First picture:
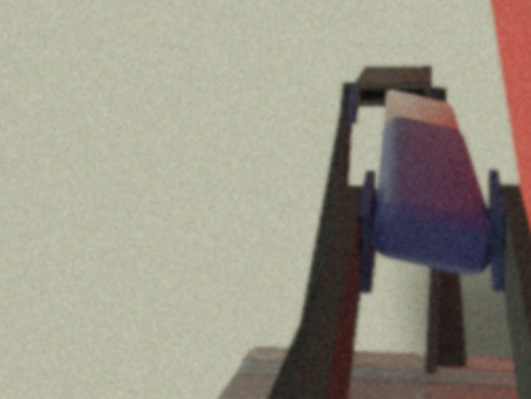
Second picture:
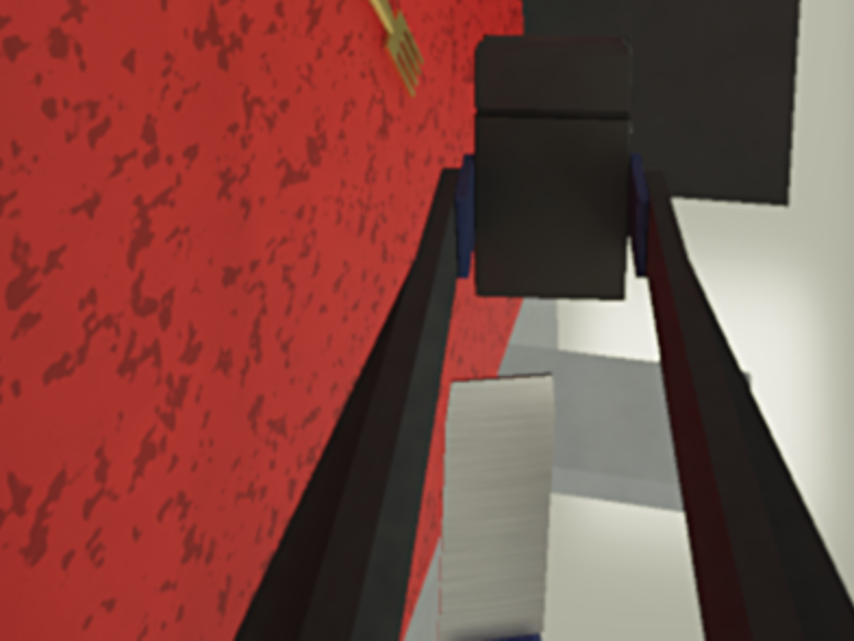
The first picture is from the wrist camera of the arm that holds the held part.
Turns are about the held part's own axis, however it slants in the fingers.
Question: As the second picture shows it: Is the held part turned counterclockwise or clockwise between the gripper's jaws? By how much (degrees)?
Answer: 14 degrees counterclockwise

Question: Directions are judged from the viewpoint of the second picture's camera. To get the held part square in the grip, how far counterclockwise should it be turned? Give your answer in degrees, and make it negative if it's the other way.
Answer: -14
